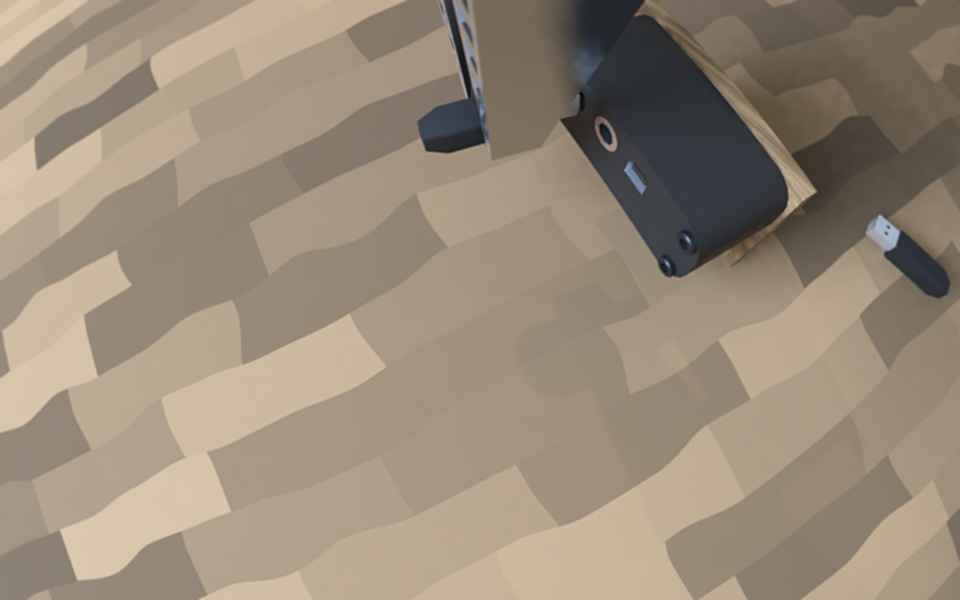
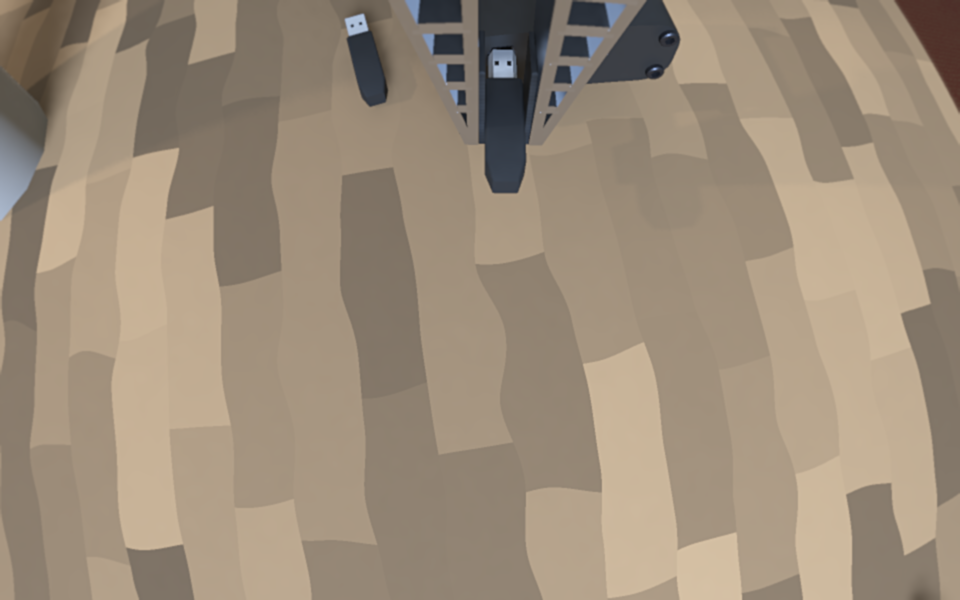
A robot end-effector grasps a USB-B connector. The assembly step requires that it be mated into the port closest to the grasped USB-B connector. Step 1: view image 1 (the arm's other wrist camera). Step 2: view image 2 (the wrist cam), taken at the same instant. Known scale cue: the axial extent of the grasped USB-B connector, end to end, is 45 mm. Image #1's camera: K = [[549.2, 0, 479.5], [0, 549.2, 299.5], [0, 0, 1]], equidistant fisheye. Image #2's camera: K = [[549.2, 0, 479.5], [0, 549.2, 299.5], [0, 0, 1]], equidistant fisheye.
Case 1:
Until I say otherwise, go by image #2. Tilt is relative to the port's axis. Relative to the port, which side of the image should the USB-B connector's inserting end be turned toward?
Left
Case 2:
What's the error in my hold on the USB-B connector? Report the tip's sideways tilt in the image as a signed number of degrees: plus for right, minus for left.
9°
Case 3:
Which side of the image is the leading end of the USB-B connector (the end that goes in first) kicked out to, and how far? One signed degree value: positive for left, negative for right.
-9°
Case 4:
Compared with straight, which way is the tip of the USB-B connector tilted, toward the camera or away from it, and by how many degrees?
Away from the camera, 3°
